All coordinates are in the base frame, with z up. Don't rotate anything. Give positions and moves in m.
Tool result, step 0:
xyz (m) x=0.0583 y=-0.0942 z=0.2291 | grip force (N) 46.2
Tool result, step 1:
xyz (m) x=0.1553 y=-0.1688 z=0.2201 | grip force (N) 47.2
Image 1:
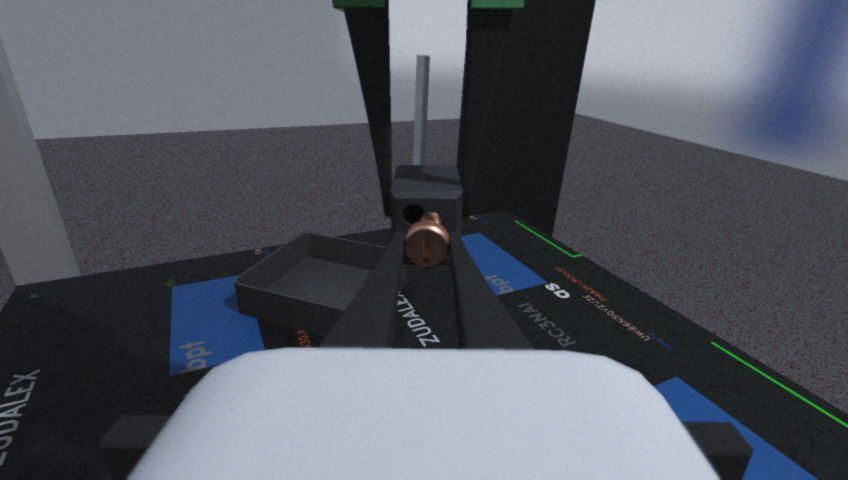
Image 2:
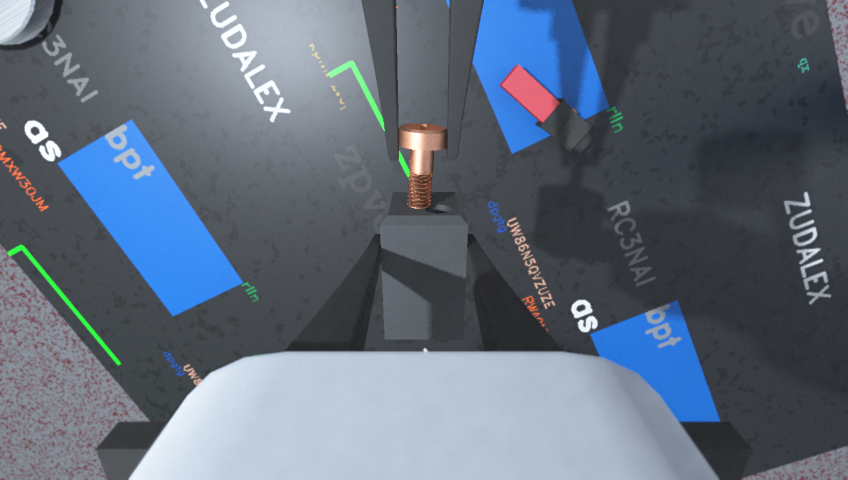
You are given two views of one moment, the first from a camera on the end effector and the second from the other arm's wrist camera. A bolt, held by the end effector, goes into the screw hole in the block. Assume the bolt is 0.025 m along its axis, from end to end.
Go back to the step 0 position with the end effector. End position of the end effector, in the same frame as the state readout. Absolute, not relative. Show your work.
Now at x=0.1553 y=-0.1688 z=0.2201
Move by x=-0.0970 y=0.0746 z=0.0090
x: 0.1553 - 0.0970 = 0.0583
y: -0.1688 + 0.0746 = -0.0942
z: 0.2201 + 0.0090 = 0.2291
So: x=0.0583 y=-0.0942 z=0.2291
